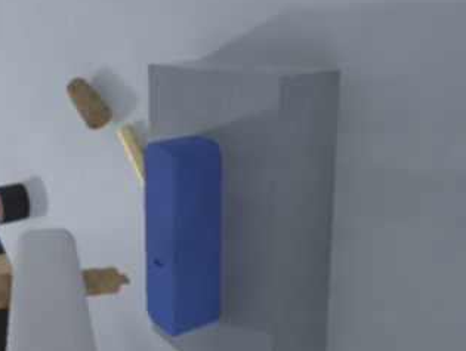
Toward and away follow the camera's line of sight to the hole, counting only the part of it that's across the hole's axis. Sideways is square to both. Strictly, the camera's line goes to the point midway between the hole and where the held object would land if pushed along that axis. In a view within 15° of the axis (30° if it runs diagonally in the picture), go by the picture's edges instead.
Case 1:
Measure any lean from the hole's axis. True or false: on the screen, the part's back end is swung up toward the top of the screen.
True
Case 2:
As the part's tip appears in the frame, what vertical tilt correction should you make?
Tip tilted up
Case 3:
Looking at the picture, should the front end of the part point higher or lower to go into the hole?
higher
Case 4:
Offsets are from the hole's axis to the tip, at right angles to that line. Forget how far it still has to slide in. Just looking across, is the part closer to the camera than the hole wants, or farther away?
closer
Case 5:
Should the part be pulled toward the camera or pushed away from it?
pushed
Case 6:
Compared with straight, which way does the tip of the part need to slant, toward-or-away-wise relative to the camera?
Toward the camera
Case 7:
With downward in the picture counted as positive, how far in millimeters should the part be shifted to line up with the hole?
-2 mm
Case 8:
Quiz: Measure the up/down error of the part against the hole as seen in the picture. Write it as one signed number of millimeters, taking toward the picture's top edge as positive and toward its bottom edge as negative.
-2 mm
